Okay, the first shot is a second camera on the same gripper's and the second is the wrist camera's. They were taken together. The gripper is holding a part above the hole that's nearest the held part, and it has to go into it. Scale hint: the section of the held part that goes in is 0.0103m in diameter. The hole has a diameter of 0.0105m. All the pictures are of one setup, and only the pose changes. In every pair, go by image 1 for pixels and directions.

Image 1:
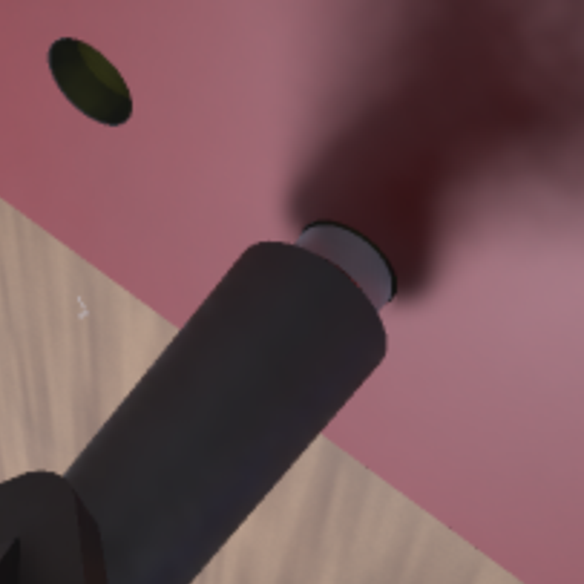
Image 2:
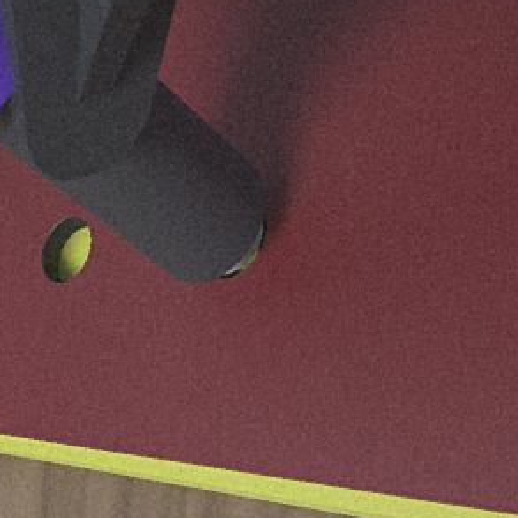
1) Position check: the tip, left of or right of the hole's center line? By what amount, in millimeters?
0.0 mm
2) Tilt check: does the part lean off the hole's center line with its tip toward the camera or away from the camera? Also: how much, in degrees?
0°
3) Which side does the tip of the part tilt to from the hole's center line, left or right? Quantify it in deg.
0°
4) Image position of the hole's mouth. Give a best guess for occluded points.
x=347, y=263

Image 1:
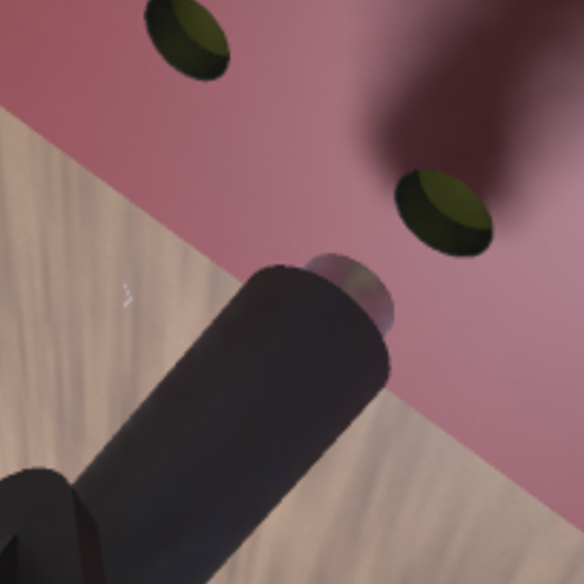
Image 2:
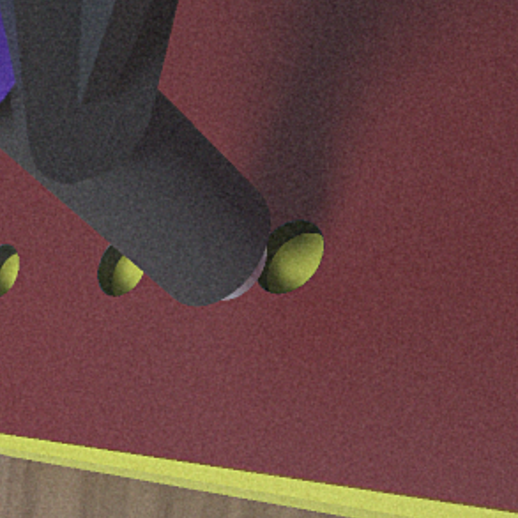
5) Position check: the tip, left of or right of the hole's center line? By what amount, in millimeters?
1.9 mm left
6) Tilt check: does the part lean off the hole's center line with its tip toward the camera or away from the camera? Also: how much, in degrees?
2° away
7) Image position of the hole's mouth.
x=443, y=214

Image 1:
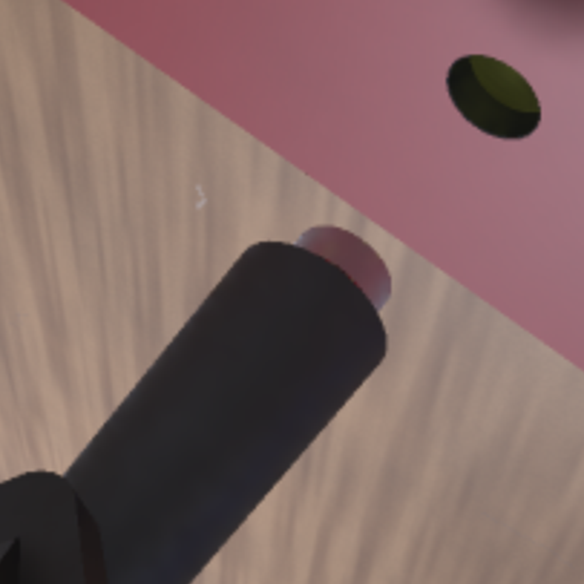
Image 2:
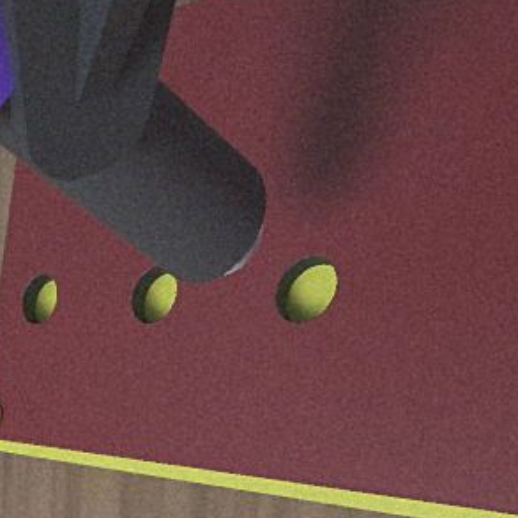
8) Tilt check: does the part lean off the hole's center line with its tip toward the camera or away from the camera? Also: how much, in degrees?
3° away
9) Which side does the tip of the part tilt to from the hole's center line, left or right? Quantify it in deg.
1° left
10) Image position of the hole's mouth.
x=492, y=97

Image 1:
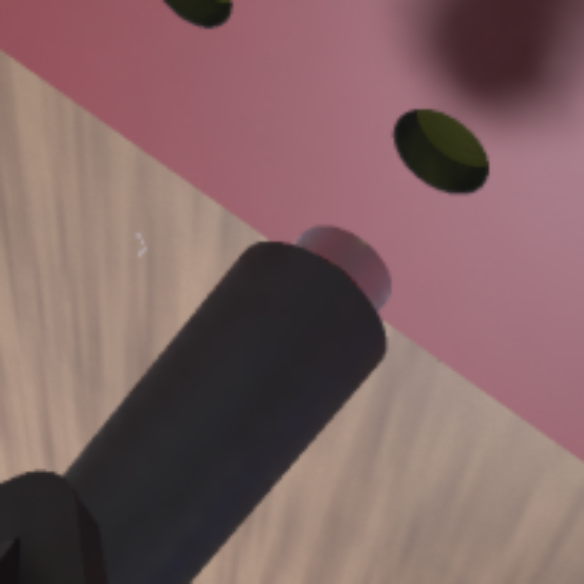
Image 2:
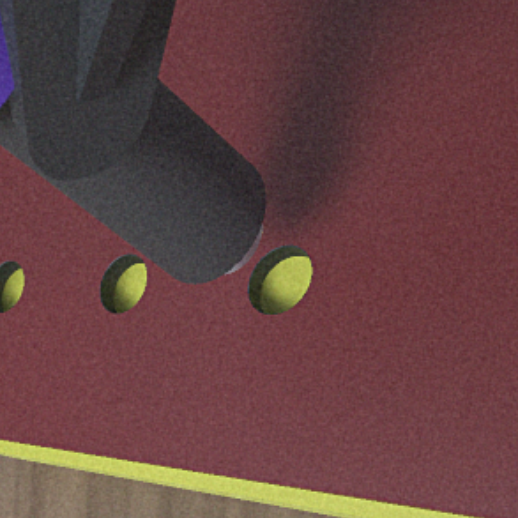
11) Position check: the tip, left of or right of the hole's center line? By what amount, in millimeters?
0.0 mm
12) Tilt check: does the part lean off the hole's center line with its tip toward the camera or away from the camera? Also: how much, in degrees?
0°
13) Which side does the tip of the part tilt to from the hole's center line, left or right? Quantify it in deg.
0°
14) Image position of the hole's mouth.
x=440, y=152
